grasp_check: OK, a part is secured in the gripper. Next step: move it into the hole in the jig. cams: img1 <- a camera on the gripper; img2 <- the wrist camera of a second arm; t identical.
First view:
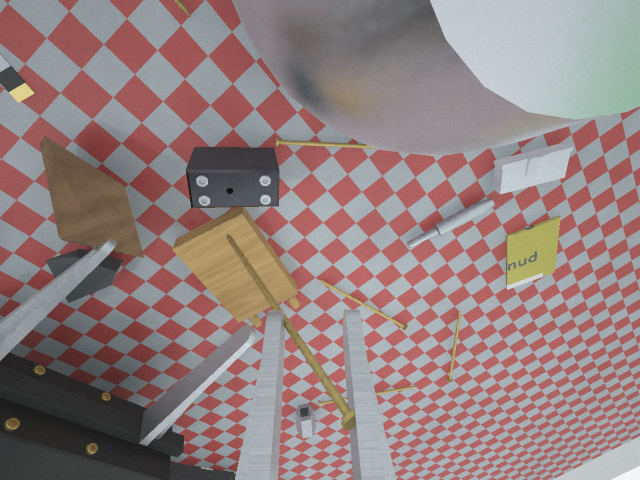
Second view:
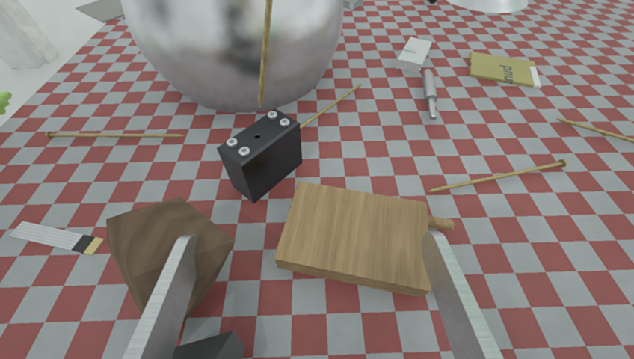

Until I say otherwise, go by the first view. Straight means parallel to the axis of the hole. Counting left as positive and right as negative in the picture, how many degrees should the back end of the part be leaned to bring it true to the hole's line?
19°

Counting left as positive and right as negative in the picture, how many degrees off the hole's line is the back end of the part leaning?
-19°

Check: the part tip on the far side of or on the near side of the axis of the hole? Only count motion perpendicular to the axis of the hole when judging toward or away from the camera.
Far side

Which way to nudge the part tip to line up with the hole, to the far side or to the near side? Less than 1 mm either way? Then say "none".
Near side
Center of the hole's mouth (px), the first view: x=229, y=191
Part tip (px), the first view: x=226, y=234
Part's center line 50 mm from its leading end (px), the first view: x=289, y=327
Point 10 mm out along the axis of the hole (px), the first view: x=228, y=202
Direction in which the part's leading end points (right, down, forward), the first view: [-0.50, -0.47, 0.73]
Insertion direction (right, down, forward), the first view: [-0.18, -0.52, 0.83]
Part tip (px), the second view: x=260, y=107
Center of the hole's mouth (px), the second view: x=257, y=136
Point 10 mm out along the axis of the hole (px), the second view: x=252, y=117
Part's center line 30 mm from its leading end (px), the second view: x=268, y=10
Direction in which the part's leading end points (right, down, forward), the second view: [-0.21, 0.78, 0.59]
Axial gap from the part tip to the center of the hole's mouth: 19.1 mm
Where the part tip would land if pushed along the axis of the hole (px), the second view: x=267, y=145
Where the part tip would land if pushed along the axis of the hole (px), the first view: x=228, y=209

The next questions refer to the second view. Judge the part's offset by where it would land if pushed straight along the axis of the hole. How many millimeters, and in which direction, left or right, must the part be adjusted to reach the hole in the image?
3.4 mm, left

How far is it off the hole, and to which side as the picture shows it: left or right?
3.4 mm to the right
